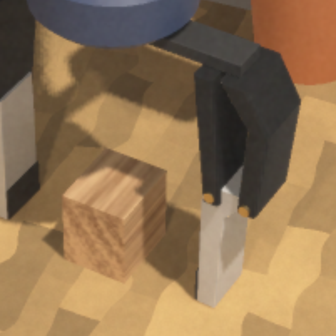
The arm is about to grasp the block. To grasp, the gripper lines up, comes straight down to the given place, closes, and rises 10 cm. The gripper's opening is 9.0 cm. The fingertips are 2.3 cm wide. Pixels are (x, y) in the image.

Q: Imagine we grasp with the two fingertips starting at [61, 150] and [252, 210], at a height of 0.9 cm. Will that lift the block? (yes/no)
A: no
